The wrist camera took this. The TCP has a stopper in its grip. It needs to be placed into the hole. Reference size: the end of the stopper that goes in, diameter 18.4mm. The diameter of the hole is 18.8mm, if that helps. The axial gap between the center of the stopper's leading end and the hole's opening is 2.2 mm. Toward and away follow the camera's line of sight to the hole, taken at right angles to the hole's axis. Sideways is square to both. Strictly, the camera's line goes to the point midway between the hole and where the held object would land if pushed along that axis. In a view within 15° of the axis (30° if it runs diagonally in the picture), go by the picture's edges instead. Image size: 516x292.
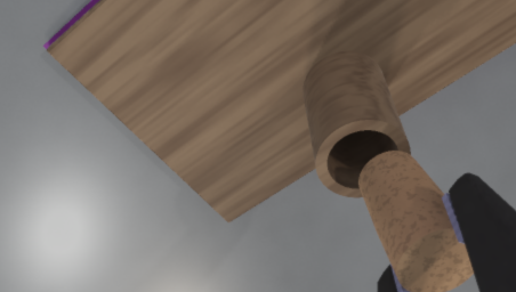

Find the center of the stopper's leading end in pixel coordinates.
[388, 176]
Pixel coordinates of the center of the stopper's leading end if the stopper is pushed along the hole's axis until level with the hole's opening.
[386, 171]
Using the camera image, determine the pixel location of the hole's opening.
[362, 160]
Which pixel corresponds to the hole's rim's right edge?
[398, 149]
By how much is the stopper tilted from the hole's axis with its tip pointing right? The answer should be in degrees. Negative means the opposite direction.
-8
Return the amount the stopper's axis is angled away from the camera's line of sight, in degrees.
39°
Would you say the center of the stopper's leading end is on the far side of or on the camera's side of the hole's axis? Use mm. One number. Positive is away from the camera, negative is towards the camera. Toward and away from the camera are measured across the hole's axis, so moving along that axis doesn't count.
5.9
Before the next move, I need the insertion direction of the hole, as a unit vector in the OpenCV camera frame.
[0.02, -0.65, 0.76]
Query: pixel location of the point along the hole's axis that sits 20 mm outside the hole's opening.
[375, 207]
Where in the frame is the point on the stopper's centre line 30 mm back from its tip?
[430, 247]
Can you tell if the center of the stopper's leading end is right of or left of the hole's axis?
Right
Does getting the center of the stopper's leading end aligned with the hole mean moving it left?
Yes
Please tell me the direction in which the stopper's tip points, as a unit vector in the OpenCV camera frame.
[-0.11, -0.61, 0.78]
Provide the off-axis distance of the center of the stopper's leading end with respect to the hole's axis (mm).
7.8 mm
